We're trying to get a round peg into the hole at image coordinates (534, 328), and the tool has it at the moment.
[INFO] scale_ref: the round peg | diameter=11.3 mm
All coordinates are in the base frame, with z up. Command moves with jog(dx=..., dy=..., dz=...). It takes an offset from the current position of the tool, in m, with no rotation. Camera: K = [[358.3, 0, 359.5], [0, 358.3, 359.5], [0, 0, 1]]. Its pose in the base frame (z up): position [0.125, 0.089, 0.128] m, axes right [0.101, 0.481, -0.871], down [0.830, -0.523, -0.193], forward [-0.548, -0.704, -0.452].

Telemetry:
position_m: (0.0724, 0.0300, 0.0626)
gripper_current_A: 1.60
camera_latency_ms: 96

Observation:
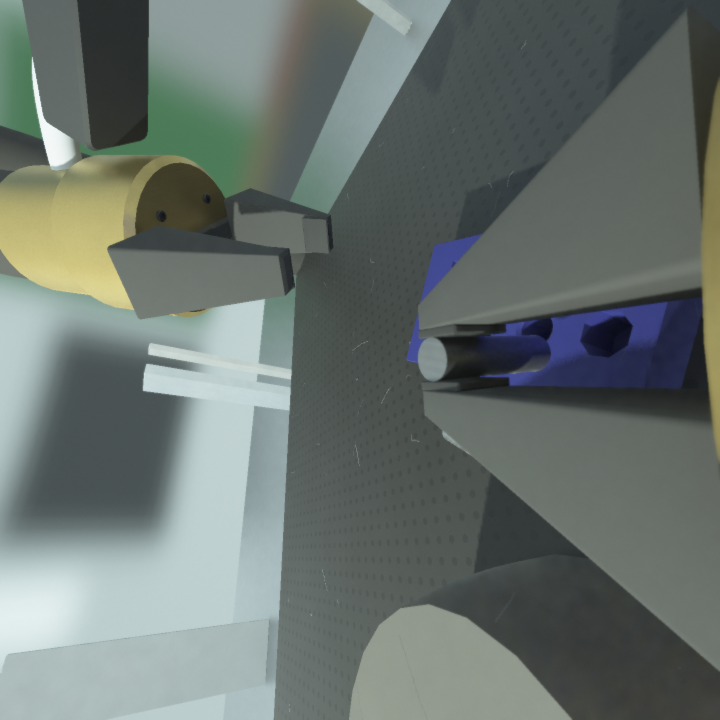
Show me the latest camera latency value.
96 ms
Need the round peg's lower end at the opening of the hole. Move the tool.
jog(dx=-0.0149, dy=-0.0023, dz=-0.0114)
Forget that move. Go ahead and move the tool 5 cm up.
jog(dx=0.0000, dy=0.0000, dz=0.0500)
